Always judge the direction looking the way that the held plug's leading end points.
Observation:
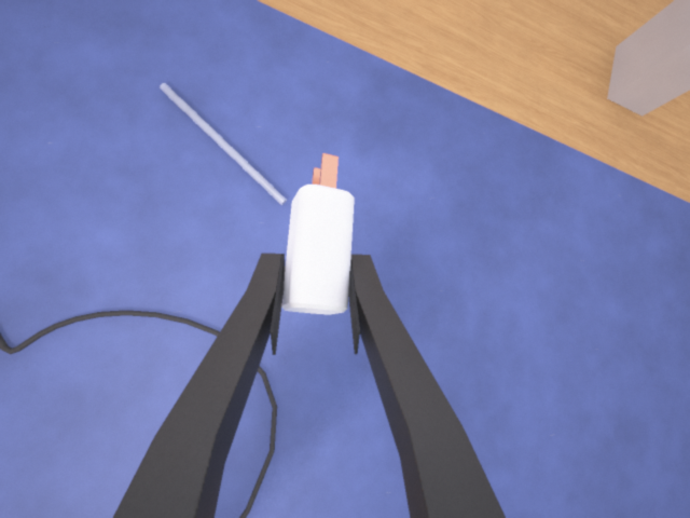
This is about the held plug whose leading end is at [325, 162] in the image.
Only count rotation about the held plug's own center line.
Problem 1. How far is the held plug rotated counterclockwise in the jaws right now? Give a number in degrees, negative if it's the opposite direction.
-16
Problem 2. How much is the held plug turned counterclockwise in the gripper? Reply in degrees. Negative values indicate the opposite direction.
-16
